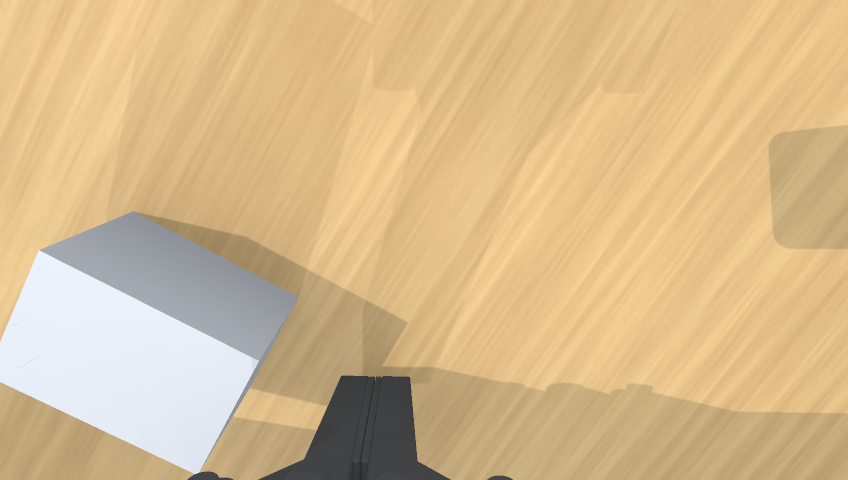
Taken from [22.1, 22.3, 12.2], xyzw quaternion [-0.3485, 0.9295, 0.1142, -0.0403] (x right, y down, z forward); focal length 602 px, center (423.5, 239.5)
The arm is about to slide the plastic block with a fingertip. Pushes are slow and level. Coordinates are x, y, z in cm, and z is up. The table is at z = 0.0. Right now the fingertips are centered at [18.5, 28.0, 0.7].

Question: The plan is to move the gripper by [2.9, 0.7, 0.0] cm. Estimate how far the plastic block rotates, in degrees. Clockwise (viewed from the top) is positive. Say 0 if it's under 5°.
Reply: 0
